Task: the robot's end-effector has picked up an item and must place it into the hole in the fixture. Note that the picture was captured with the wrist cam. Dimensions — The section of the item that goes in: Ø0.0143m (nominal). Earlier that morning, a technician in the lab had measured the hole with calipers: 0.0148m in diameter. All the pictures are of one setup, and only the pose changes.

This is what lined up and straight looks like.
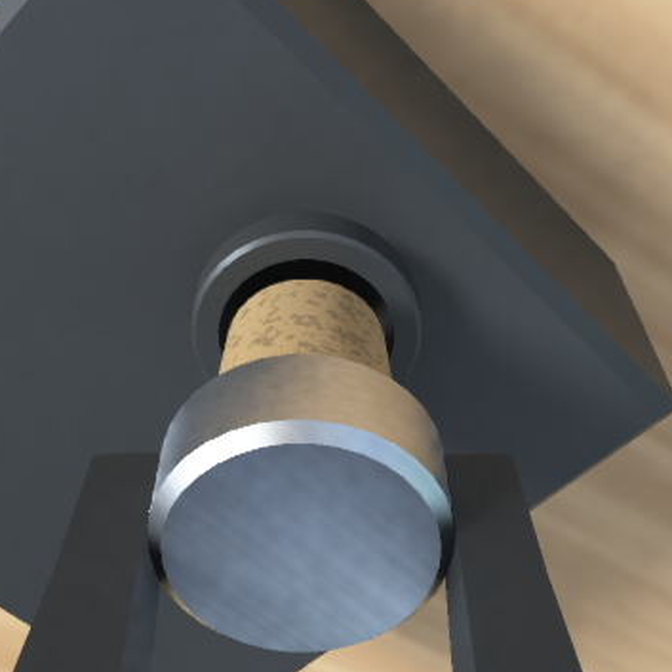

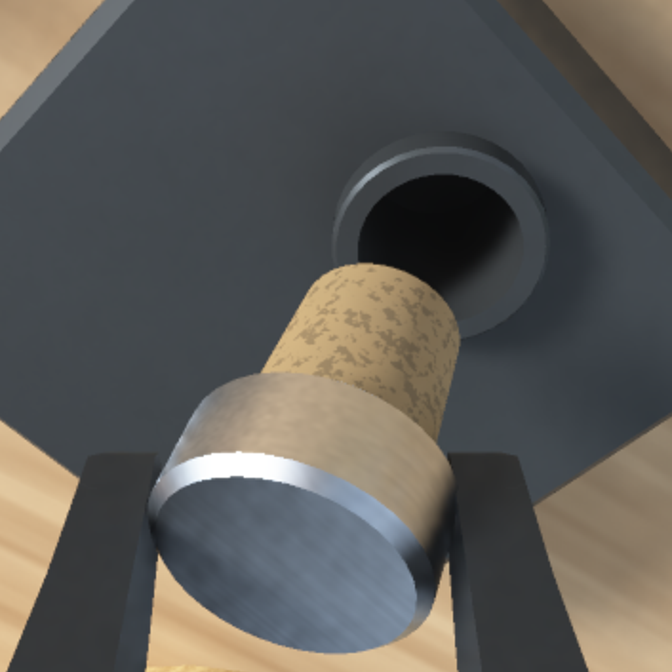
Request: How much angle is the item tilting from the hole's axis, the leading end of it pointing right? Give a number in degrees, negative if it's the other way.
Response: 14

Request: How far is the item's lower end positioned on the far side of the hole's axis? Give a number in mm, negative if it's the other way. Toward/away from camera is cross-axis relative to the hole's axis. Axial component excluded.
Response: 1

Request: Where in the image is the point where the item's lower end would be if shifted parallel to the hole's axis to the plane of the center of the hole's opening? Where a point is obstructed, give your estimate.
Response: (382, 257)

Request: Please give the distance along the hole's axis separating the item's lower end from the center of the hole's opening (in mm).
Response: 13 mm

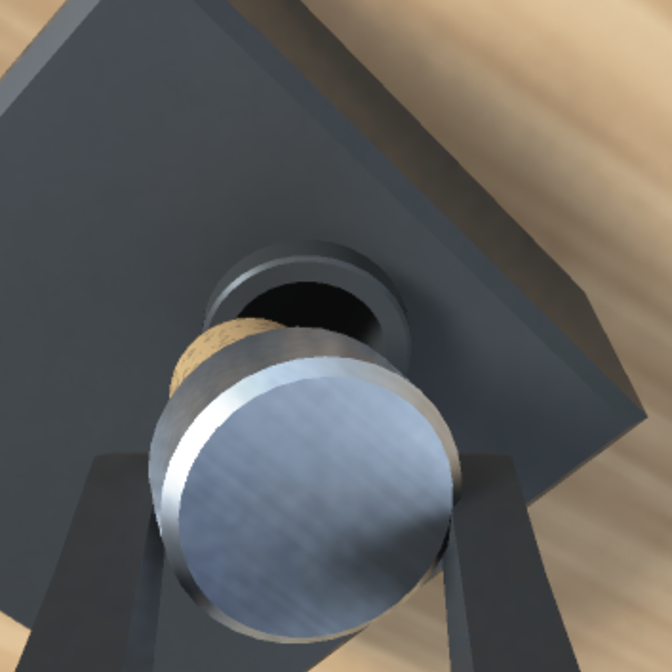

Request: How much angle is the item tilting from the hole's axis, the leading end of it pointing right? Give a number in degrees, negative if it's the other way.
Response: -12

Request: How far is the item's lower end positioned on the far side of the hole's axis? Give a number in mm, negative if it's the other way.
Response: -1

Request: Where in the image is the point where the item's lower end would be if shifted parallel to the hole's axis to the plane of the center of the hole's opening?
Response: (250, 341)

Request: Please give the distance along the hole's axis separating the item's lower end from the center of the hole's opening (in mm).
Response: 9 mm

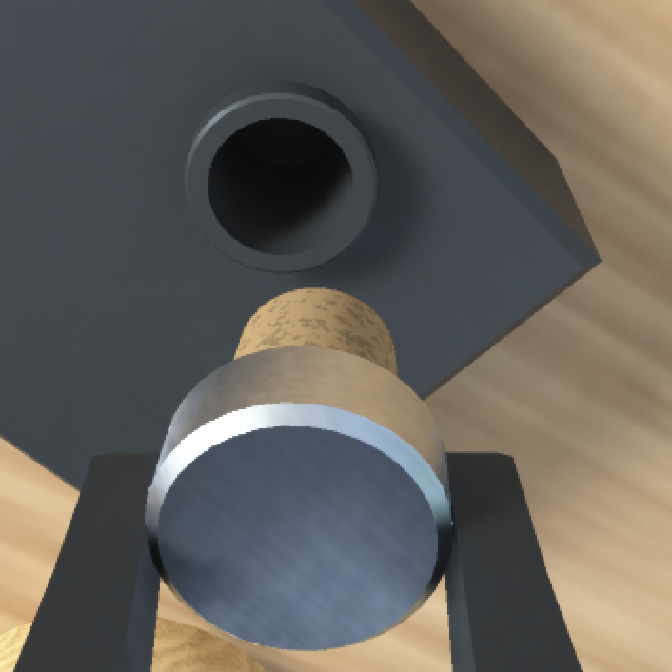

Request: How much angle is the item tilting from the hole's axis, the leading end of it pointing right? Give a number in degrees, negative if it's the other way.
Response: 3

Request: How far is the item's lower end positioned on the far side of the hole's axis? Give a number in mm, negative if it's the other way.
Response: 4

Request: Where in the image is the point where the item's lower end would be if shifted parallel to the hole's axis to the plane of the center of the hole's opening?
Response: (317, 224)

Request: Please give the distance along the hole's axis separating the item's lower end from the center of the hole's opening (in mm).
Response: 26 mm

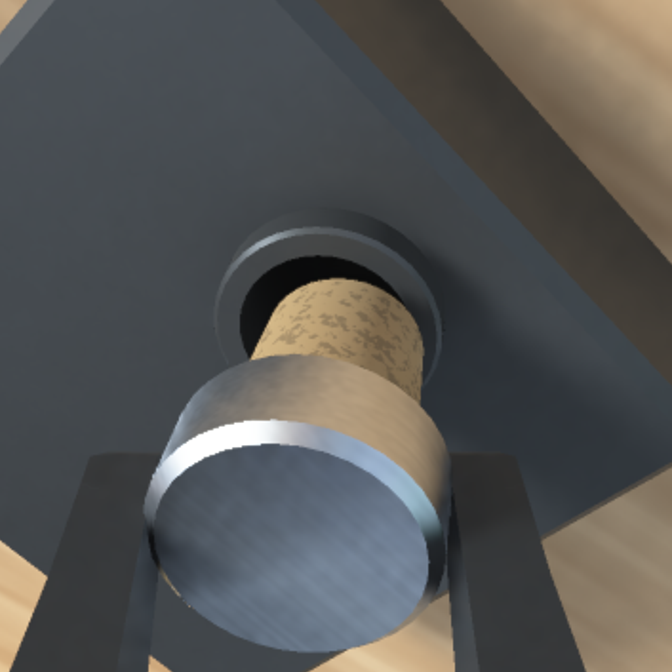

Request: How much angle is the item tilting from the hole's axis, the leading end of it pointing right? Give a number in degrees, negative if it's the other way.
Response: 0

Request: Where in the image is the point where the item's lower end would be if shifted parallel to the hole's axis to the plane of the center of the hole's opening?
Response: (347, 337)

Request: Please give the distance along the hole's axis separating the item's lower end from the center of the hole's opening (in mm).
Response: 2 mm

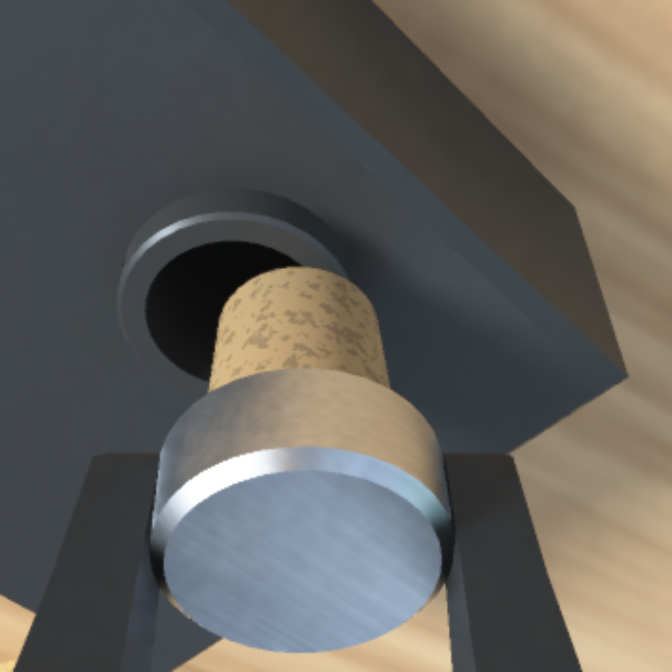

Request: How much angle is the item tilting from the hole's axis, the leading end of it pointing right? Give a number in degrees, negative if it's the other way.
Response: -2

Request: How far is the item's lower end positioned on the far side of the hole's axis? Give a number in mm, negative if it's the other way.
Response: 1

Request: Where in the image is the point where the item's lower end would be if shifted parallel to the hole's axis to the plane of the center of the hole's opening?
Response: (298, 331)

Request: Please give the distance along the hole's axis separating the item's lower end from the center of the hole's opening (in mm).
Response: 0 mm
